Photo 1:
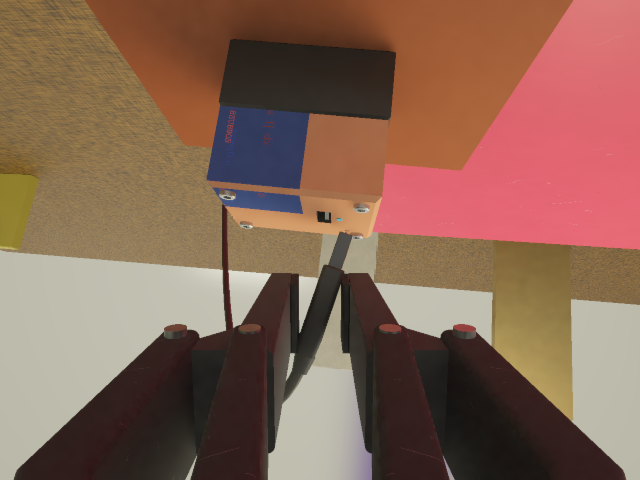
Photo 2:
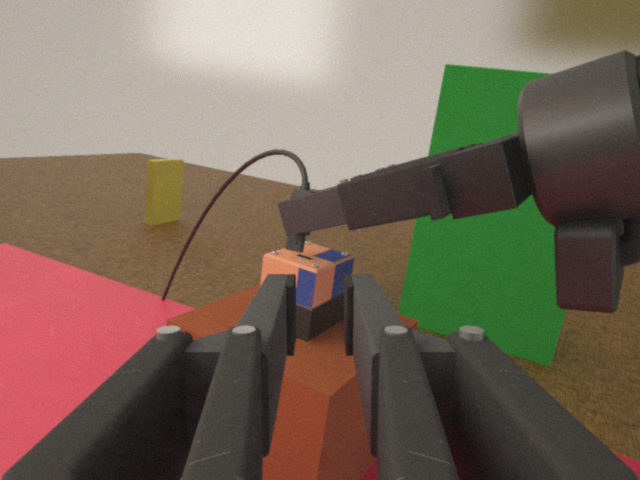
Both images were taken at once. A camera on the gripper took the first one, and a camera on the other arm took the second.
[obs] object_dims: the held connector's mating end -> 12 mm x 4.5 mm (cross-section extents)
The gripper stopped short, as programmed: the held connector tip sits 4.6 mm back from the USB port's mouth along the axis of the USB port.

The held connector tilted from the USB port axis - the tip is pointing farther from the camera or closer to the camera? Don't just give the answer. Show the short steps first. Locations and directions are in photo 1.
If it were straight, the held connector would be seen about 75° from end-on
It's seen about 80° from end-on
Its back end leans 80 - 75 = 5° farther from the camera, so its tip points closer to the camera
Final answer: closer
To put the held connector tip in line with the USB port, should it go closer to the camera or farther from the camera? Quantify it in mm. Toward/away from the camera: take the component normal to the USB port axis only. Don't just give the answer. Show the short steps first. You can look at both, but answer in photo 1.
Photo 1: tip at (345, 236), USB port at (324, 217)
Photo 2: tip at (294, 251), USB port at (304, 257)
Let g be the gap along the axis, d the offset away from photo 1's camera, and s the offset to the right in photo 1
s ≈ 7.9 mm
In photo 1 it looks 5.5 mm out along the axis: 0.96 g + 0.29 d - 0.01 s = 5.5
In photo 2 it looks -7.7 mm across the axis (right is positive): -0.84 d - 0.54 s = -7.7
Solving: g = 4.6 mm, d = 4.1 mm
Final answer: 4.1 mm closer
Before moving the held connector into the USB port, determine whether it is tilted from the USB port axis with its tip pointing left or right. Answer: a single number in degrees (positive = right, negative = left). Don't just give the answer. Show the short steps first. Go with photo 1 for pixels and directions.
Tip at (345, 236)
30 mm back along its center line: (316, 321)
If it were straight, that would be at (336, 325)
The difference has a component of 20.3 px left
At about 3.08 px/mm, that's 20.3 / 3.08 = 6.6 mm
Its back end leans asin(6.6 / 30) = 13° that way, so its tip points right
Final answer: 13
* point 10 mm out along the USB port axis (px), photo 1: (320, 246)
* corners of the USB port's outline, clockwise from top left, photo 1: (316, 210), (331, 212), (331, 223), (317, 222)
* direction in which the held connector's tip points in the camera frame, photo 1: [0.33, -0.93, 0.15]
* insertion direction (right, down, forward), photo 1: [0.11, -0.96, 0.25]
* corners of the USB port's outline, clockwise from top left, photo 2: (295, 255), (299, 254), (314, 258), (310, 260)
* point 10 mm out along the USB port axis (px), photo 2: (306, 243)
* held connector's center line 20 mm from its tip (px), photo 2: (299, 221)
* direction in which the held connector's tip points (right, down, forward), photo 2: [-0.17, 0.98, 0.03]
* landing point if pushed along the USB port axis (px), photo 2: (293, 257)
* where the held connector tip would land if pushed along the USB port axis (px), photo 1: (347, 223)
